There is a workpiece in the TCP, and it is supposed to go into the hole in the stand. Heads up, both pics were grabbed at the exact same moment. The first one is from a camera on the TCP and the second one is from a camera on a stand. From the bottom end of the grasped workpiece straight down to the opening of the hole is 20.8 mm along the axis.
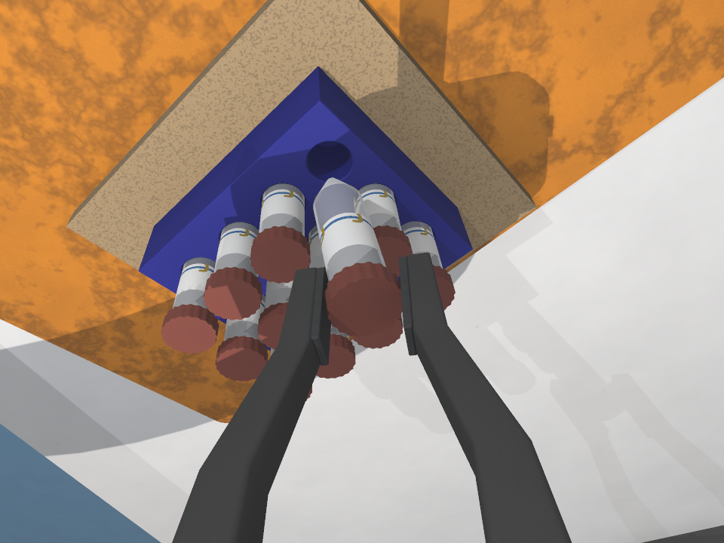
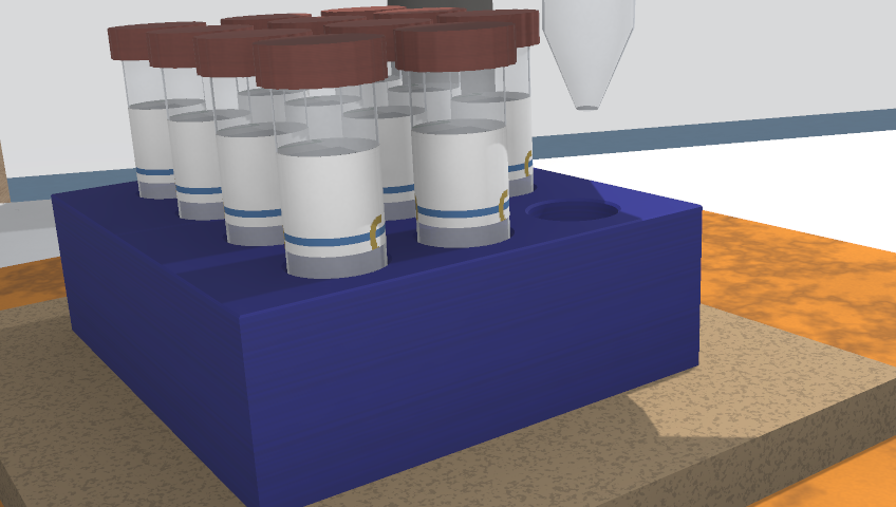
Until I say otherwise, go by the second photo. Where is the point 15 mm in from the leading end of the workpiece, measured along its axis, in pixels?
(588, 32)

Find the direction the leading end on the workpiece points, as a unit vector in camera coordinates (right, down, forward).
[0.04, 0.92, 0.38]

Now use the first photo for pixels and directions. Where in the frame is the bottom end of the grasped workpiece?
(332, 182)

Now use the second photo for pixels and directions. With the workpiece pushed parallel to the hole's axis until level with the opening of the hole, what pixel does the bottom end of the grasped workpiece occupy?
(588, 209)

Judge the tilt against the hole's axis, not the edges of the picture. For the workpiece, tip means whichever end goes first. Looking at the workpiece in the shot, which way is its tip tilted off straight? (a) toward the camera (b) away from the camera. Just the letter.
b

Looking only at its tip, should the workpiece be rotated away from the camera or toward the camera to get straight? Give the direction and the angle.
Toward the camera, 6°

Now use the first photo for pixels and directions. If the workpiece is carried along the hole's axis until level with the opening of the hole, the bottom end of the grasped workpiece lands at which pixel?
(330, 155)

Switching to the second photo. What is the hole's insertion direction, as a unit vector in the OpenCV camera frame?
[0.05, 0.96, 0.28]

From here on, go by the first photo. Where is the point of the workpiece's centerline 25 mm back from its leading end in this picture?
(342, 219)

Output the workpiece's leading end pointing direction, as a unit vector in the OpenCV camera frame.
[-0.18, -0.62, 0.76]

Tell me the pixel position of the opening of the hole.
(329, 162)

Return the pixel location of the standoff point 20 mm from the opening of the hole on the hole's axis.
(331, 189)

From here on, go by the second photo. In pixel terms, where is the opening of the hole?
(572, 209)

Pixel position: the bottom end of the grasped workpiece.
(587, 108)

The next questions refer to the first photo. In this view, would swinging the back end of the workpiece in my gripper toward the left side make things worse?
No

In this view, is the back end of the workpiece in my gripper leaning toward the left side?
No

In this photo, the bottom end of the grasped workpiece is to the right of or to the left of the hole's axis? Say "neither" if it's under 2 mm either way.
neither
